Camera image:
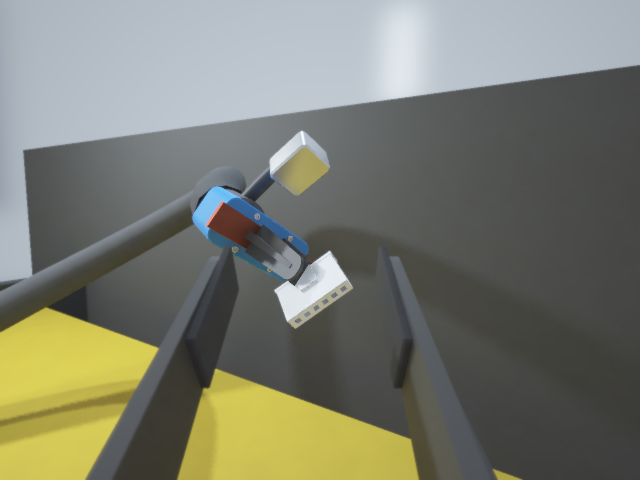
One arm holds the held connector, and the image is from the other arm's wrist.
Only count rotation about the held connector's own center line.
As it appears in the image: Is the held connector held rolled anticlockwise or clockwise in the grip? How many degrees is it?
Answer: 13.9° clockwise

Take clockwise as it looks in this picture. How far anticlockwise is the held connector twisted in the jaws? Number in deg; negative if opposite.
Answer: -13.9

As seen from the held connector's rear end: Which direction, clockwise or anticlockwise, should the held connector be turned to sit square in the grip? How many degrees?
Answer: 13.9° clockwise

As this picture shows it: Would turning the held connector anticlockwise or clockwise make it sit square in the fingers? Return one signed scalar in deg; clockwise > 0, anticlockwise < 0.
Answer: -13.9
